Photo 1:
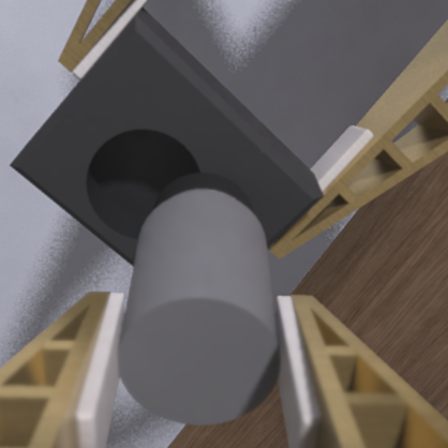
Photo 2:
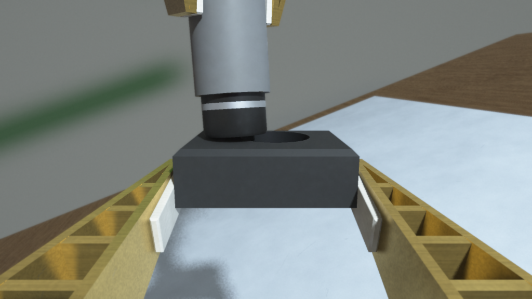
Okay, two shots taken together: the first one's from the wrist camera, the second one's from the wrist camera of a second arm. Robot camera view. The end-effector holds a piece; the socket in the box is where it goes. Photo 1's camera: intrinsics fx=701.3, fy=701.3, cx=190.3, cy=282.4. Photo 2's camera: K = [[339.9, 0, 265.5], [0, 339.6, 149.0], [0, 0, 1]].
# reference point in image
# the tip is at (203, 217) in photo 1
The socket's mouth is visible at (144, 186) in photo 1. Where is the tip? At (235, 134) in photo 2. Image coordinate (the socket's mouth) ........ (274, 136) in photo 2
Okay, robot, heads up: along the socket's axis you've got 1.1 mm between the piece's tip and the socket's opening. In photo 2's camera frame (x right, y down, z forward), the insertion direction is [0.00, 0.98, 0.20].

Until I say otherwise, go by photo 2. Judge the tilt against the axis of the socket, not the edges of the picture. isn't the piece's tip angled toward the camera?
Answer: yes
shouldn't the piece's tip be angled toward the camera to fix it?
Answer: no
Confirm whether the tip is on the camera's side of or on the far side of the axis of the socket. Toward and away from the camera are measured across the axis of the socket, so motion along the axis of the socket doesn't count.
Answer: Camera's side
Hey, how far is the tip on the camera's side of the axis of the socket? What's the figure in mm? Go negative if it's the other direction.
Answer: 3.1
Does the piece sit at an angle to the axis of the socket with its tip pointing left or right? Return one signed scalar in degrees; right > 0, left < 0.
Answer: 3
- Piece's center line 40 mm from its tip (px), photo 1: (199, 342)
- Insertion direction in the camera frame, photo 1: [0.02, -0.46, 0.89]
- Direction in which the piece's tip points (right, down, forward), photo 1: [0.03, -0.54, 0.84]
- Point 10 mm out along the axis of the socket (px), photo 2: (275, 105)
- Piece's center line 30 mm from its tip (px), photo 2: (228, 36)
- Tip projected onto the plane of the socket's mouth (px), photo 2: (235, 138)
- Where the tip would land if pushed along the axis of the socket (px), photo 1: (203, 215)
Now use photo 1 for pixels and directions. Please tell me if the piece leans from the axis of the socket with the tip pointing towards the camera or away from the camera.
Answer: Towards
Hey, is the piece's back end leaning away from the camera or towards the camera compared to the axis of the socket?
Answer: Away
